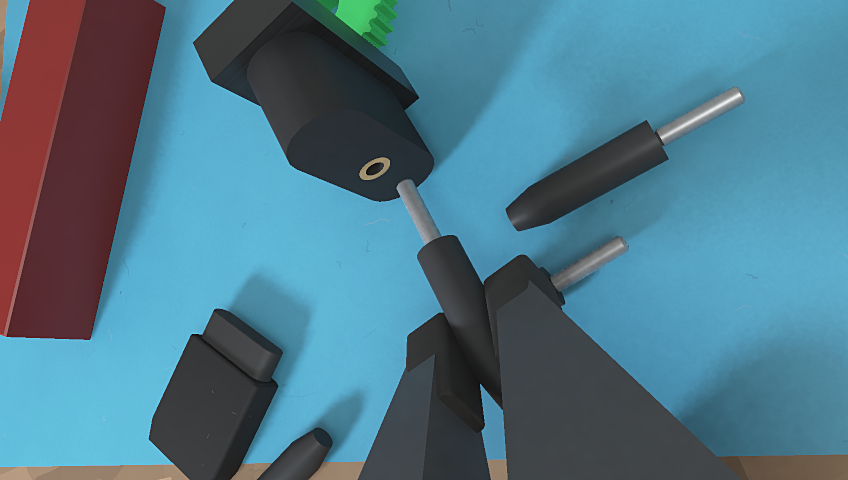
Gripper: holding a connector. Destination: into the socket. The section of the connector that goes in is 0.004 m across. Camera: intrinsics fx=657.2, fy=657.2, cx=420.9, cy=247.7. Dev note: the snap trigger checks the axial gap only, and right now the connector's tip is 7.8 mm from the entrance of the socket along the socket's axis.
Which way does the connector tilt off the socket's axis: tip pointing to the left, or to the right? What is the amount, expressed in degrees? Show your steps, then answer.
Tip at x=403, y=183
30 mm back along its center line: x=462, y=296
If it were straight, that would be at x=469, y=296
The difference has a component of 6.4 px to the left
At about 4.94 px/mm, that's 6.4 / 4.94 = 1.3 mm
Its tail end leans asin(1.3 / 30) = 2° that way, so its tip points to the right
Answer: 2 deg right

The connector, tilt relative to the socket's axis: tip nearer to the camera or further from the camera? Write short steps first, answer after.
If it were straight, the connector would be seen about 62° from end-on
It's seen about 59° from end-on
Its tail end leans 62 - 59 = 3° nearer to the camera, so its tip points further from the camera
Answer: further

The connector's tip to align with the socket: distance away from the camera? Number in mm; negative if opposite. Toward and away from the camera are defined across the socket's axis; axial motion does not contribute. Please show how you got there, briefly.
Tip at x=403, y=183, socket at x=374, y=168
Gap along the axis ≈ 7.8 mm
Pushed straight in, it lands at x=388, y=156
Its miss has a component of 3.5 px nearer to the camera
Scale that way ≈ 2.27 px/mm
Offset = 3.5 / 2.27 = 1.5 mm
Answer: 1.5
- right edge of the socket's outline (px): x=383, y=163
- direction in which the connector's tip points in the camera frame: [-0.41, -0.81, 0.43]
